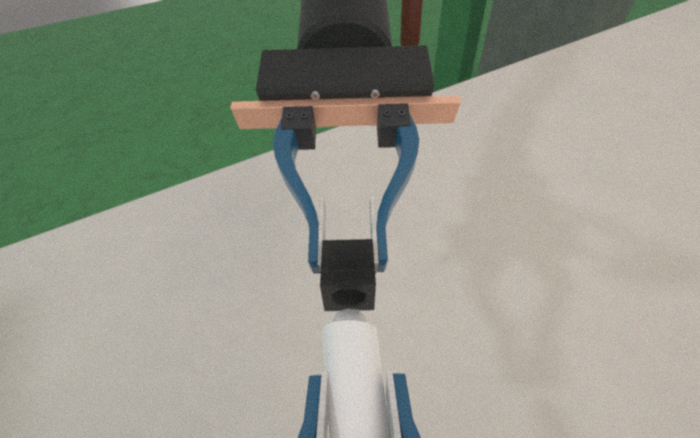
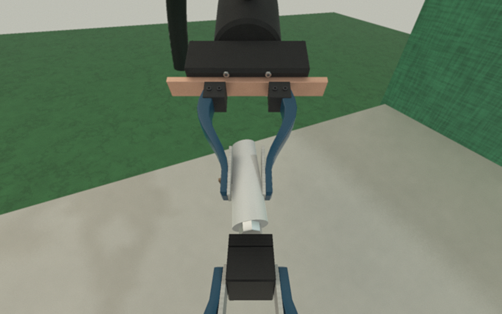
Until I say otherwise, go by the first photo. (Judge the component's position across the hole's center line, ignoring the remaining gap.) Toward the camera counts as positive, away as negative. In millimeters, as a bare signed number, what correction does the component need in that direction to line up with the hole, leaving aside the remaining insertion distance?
2
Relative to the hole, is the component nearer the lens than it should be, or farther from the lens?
Farther
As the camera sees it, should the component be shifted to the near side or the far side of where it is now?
the near side
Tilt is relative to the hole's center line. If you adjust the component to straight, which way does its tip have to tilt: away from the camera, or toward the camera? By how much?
Toward the camera, 7 degrees
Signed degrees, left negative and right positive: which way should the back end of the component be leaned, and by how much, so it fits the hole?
-4°
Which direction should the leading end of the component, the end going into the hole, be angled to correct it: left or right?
right
